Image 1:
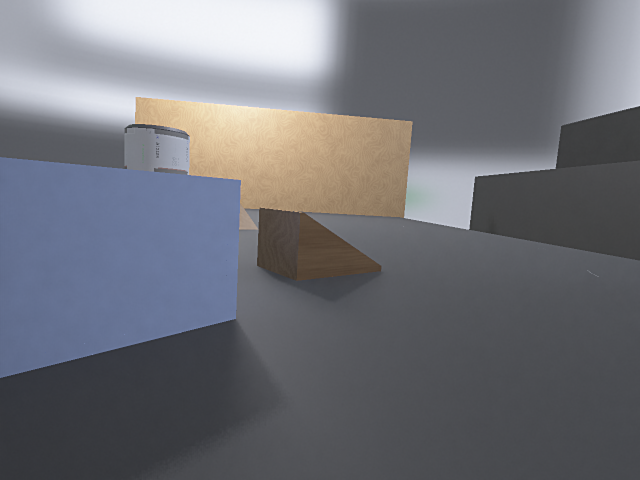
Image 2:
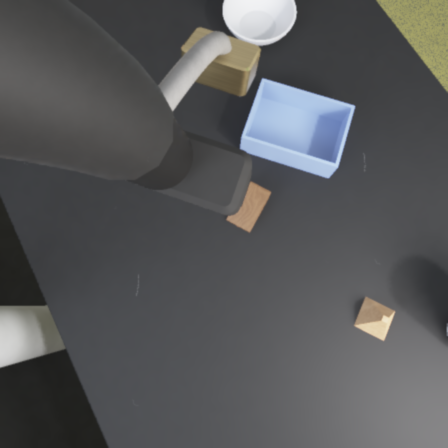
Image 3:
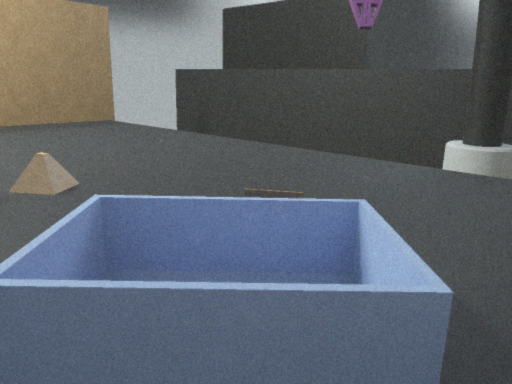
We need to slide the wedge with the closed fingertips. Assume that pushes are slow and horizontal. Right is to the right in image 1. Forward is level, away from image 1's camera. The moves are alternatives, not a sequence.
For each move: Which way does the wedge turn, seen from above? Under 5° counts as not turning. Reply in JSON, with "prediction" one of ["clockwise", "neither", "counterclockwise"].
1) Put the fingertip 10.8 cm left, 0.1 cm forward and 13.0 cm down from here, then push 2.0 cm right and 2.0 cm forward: {"prediction": "clockwise"}
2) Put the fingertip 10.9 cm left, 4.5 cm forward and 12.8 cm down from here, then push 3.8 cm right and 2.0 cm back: {"prediction": "clockwise"}
